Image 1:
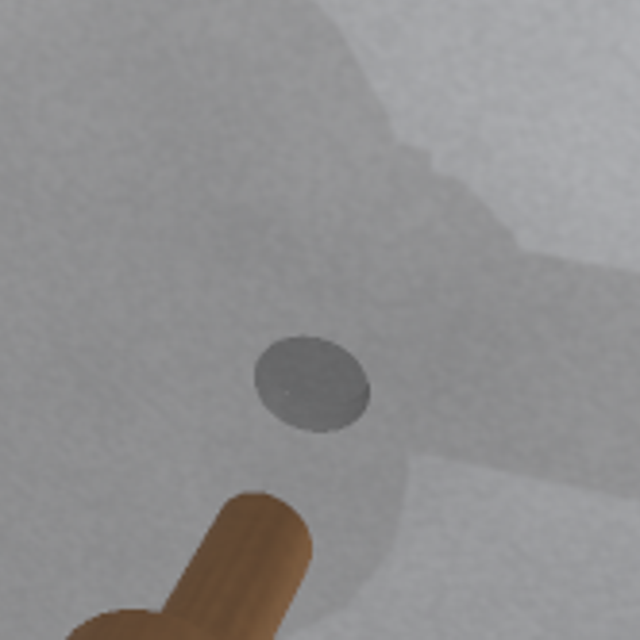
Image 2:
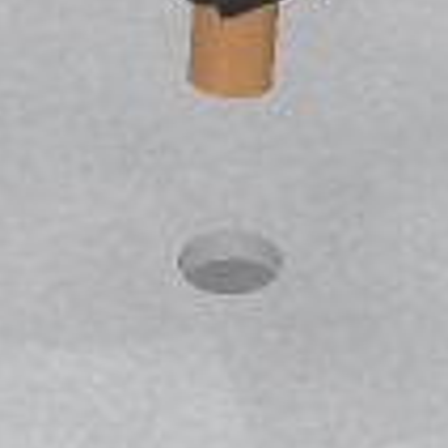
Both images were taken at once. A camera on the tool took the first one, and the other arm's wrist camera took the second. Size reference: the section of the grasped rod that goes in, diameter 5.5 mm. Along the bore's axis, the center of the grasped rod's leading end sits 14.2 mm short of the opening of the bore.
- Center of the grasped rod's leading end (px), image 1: (263, 539)
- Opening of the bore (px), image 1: (311, 384)
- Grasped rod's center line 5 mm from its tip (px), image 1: (235, 590)
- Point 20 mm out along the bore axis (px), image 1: (259, 633)
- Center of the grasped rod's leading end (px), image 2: (229, 80)
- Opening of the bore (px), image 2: (230, 261)
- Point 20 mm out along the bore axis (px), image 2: (219, 12)
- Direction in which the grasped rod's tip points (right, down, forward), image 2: [-0.15, 0.79, 0.59]
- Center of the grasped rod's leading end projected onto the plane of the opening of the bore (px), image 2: (237, 253)
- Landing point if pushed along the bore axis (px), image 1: (300, 372)
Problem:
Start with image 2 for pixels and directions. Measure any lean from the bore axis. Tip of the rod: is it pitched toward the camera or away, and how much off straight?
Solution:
Toward, 11°
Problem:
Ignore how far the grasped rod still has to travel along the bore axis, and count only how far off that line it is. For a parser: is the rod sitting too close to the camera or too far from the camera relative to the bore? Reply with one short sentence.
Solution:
It is too far from the camera.
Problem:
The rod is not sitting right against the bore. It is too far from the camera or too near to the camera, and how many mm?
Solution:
Too far from the camera, by 0.9 mm.
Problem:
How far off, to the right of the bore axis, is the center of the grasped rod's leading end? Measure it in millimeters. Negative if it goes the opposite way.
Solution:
+0.5
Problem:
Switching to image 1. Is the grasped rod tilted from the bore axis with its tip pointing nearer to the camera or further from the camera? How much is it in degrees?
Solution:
Further, 9°
